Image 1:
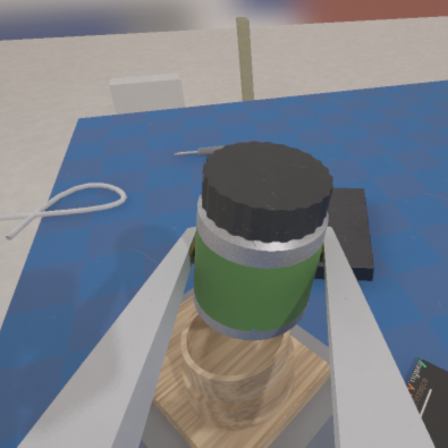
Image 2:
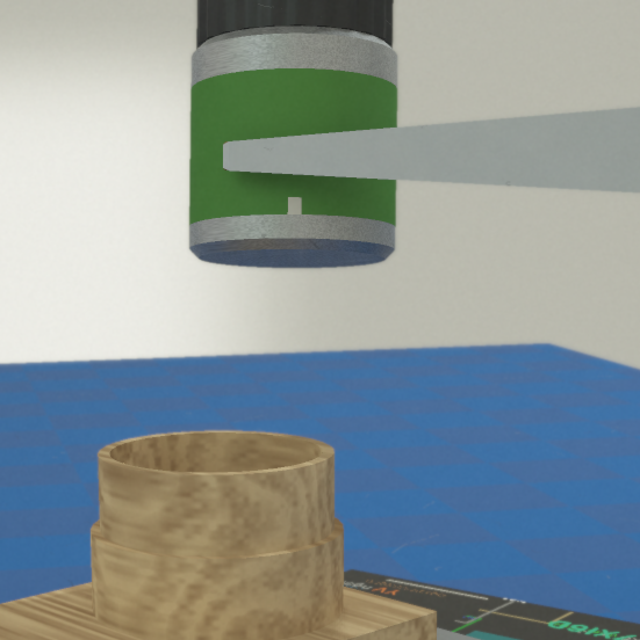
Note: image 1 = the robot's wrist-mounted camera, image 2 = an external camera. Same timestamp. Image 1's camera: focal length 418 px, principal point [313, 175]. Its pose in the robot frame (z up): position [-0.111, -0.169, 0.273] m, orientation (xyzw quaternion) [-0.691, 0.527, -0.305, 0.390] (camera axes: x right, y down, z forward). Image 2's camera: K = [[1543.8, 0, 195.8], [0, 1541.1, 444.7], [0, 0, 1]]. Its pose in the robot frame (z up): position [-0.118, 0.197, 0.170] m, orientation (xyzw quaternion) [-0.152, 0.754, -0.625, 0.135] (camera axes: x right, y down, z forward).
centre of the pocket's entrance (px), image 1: [236, 331]
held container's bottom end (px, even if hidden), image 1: [251, 295]
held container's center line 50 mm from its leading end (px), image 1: [267, 189]
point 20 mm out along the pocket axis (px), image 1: [232, 301]
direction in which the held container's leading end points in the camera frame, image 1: [-0.18, 0.85, 0.50]
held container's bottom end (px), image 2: [291, 259]
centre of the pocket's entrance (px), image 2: [216, 451]
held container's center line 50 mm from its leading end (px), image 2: [294, 25]
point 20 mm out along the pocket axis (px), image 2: [214, 358]
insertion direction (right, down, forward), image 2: [0.01, 0.98, 0.18]
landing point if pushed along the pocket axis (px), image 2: [291, 442]
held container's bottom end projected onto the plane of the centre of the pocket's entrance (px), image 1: [257, 360]
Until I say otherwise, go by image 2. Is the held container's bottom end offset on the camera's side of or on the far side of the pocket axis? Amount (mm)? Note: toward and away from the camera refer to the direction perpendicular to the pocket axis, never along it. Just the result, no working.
far side, 10.0 mm
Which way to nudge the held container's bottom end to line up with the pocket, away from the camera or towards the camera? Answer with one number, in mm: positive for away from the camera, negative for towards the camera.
-10.0
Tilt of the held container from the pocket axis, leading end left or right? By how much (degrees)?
left, 1°
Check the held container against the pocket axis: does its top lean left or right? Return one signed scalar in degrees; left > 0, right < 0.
-1
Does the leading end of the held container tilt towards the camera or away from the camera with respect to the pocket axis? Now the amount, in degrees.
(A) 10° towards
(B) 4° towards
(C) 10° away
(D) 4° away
A
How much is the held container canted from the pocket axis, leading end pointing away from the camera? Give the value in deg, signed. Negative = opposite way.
-10
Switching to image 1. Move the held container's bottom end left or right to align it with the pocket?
left
